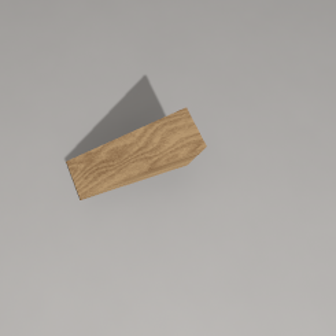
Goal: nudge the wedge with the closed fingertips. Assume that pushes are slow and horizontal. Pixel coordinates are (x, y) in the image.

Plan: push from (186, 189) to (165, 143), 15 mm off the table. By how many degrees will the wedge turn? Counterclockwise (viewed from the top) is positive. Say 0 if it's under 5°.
34
